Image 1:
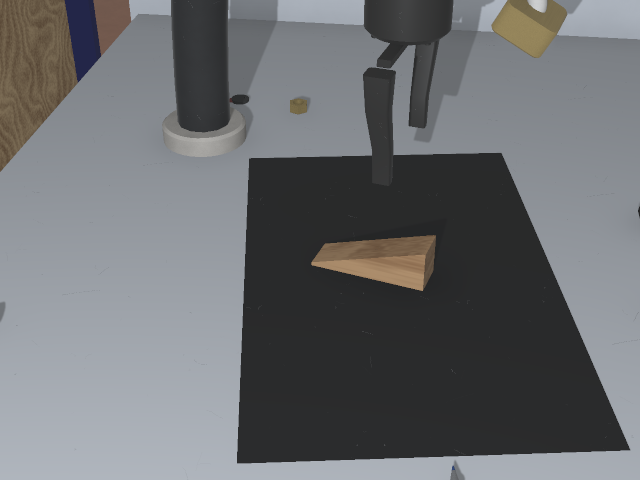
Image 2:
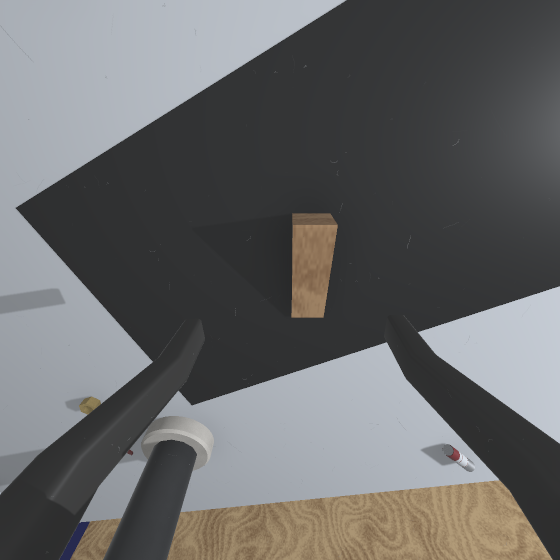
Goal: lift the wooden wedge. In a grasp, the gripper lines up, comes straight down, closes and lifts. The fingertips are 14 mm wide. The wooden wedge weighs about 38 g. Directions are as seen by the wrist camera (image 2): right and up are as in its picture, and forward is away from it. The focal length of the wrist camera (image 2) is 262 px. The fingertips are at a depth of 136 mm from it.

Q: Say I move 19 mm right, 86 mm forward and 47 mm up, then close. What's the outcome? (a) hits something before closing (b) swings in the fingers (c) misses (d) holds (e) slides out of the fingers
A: d
